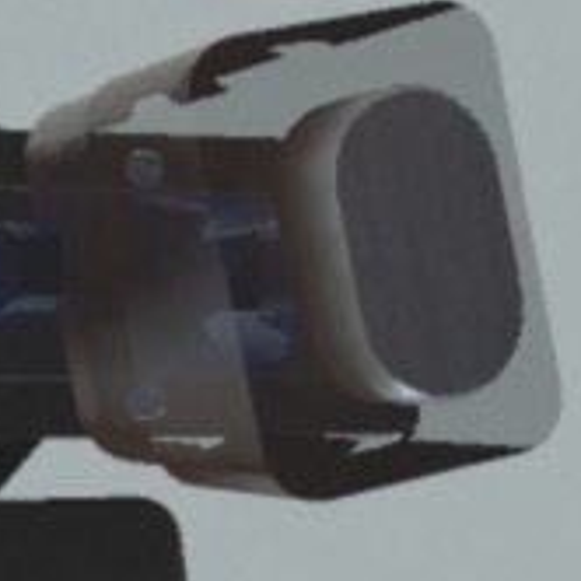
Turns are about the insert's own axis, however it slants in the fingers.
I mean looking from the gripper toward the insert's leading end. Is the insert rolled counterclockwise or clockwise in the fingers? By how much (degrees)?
Clockwise, 12°
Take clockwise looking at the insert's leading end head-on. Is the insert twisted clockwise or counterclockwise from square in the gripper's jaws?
Counterclockwise
